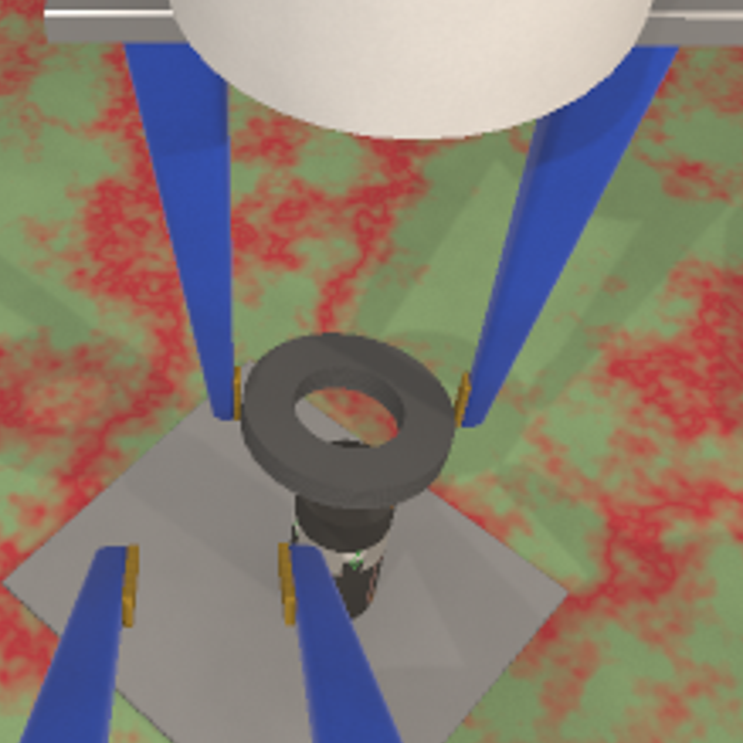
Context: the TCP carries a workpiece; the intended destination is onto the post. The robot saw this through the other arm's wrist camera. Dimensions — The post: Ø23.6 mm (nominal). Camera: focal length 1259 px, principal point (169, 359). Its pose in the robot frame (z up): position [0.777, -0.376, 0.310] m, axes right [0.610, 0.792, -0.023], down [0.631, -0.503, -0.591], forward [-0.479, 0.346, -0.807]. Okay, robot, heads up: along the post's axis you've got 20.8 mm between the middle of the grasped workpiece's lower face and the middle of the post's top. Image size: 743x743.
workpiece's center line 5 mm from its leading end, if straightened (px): (346, 415)

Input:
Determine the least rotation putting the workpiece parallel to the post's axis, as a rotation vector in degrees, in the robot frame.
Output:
[10, 4, 0]
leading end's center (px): (343, 427)

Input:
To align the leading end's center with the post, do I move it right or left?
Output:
right

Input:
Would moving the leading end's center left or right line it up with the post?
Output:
right
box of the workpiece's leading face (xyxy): [240, 354, 448, 509]

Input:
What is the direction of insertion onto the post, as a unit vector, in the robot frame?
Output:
[0.00, 0.00, -1.00]

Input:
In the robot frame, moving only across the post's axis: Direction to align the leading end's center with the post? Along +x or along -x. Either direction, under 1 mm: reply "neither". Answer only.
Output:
+x
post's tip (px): (348, 482)

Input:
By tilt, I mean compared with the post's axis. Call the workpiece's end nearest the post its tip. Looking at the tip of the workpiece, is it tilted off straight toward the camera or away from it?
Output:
Toward

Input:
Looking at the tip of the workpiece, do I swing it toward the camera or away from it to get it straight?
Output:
Away
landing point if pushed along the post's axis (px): (336, 476)
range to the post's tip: 29.7 cm

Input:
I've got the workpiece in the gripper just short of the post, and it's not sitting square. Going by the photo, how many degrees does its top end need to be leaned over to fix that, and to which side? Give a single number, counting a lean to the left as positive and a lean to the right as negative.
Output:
3°

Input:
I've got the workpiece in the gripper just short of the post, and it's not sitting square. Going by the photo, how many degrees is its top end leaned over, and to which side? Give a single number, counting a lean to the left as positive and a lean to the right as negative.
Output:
-3°
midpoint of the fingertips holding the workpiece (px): (346, 417)
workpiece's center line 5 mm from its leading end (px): (347, 412)
